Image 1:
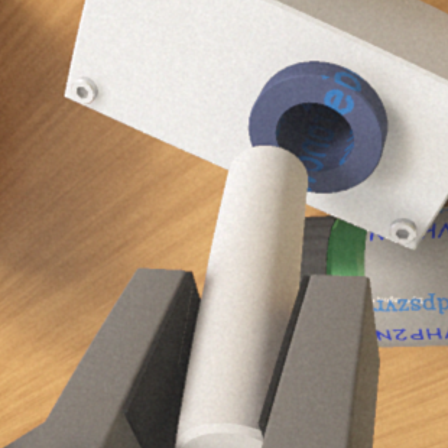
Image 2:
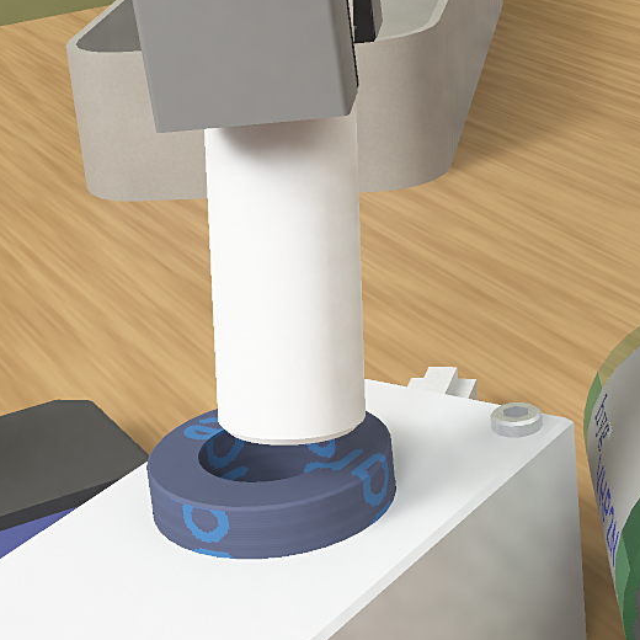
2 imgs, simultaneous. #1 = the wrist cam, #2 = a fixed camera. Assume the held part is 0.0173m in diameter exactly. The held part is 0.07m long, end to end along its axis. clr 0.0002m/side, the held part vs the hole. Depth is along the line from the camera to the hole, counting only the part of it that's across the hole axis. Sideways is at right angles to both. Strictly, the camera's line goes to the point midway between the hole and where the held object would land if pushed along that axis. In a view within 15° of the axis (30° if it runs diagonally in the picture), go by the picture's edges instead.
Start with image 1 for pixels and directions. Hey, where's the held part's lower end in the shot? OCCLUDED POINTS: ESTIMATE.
(268, 176)

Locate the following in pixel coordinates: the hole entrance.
(314, 137)

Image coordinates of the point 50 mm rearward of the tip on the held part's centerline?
(242, 358)

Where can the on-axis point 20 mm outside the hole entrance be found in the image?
(293, 191)

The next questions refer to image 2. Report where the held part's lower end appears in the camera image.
(292, 424)

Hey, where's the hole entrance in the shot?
(268, 448)

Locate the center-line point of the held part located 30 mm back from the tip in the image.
(282, 172)

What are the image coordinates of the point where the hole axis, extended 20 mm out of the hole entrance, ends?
(250, 299)

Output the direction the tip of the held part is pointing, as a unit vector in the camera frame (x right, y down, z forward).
[0.03, 0.98, 0.20]

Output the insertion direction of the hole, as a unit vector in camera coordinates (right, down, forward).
[0.09, 0.94, 0.33]

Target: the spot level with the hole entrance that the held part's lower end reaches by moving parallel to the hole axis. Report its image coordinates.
(299, 482)

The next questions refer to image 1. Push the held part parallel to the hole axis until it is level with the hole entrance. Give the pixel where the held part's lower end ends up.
(277, 157)

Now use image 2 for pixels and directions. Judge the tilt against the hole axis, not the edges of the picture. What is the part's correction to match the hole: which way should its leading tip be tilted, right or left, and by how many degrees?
Right, 4.2 degrees

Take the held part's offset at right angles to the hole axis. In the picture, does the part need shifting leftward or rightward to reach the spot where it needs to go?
It needs shifting leftward.

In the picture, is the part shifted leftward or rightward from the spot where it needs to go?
It's shifted rightward.

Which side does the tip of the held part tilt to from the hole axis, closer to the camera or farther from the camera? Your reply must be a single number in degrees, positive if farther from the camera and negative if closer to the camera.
-7.9

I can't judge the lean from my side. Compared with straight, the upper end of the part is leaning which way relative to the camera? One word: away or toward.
away

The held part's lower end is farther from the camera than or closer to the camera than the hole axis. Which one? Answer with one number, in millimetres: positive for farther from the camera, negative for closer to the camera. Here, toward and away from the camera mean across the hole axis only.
-10

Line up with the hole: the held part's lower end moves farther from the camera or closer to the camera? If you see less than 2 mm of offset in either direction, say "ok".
Farther

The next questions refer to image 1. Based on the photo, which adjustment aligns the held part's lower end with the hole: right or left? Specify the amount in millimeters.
Right, 6 mm

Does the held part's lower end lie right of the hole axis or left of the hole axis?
Left
